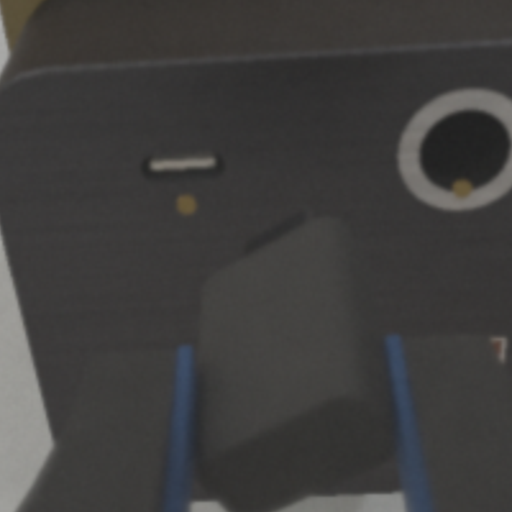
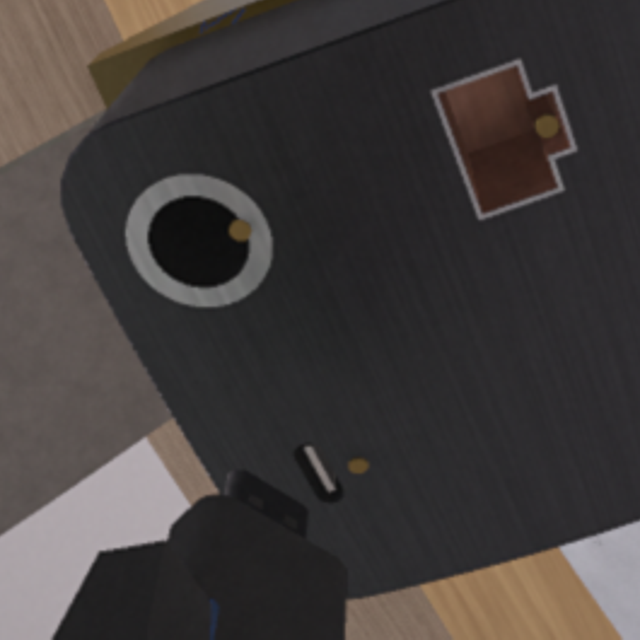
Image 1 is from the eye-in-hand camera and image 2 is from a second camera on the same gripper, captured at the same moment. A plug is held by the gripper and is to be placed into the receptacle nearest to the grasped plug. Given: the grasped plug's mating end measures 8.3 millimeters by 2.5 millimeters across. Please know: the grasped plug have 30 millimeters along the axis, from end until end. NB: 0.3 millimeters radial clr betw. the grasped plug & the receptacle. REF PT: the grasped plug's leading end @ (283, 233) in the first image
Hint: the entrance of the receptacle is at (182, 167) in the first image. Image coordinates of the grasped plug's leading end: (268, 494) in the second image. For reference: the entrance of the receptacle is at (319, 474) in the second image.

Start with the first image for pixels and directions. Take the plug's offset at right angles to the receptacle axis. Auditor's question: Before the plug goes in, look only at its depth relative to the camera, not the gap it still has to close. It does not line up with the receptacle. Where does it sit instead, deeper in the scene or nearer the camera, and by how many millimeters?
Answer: Nearer the camera, 0.8 mm
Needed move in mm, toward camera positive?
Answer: -0.8 mm
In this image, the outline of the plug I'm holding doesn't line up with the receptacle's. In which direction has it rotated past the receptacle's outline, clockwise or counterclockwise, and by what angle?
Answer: Counterclockwise, 29.8°.
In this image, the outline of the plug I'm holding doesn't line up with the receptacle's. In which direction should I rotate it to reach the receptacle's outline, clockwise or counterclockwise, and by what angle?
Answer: Clockwise, 29.8°.
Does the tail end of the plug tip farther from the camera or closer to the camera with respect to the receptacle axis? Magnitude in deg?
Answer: 0.0 degrees
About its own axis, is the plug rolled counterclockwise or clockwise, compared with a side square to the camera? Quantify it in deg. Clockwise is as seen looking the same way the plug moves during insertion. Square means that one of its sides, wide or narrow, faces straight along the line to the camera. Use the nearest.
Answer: counterclockwise, 29.8 degrees
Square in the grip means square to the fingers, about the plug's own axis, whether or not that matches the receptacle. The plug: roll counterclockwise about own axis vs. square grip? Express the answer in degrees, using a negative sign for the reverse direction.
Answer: 29.8
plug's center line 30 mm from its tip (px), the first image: (294, 458)
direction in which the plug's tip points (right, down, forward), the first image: [0.00, -0.61, 0.80]
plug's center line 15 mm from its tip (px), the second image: (249, 621)
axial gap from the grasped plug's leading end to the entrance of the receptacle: 13.9 mm
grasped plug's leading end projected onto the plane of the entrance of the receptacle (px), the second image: (282, 402)
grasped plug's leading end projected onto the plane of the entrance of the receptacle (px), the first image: (279, 164)
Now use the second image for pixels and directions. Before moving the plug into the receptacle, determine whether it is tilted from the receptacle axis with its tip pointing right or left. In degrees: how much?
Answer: 0.0 degrees
